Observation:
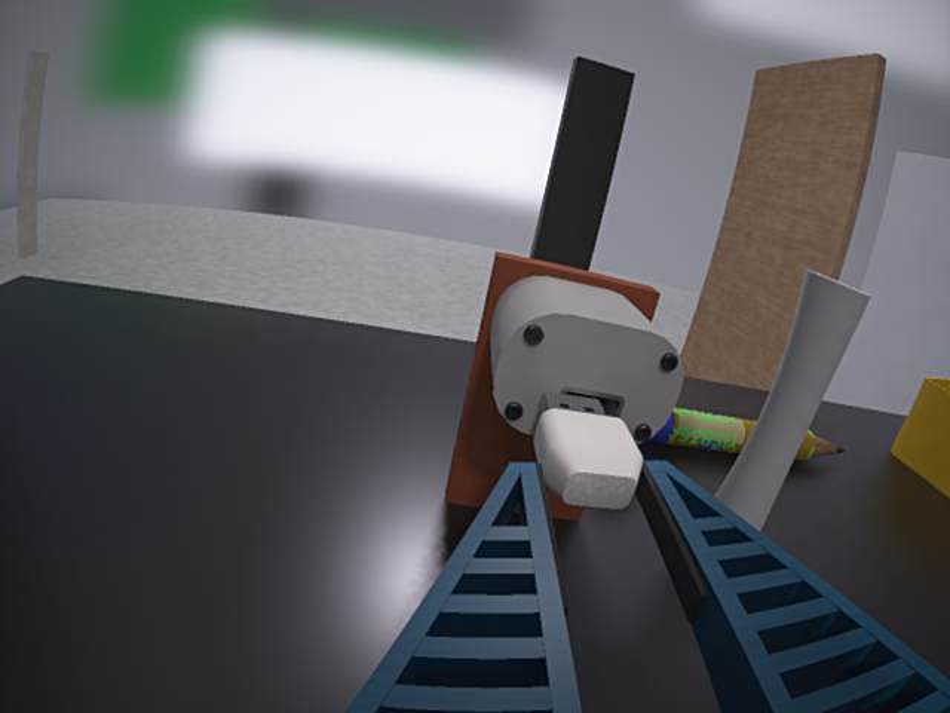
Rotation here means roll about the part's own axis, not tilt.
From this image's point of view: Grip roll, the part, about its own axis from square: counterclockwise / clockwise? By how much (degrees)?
Clockwise, 9.2°

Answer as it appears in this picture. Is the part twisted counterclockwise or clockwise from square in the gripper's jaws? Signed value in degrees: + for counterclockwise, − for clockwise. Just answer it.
-9.2
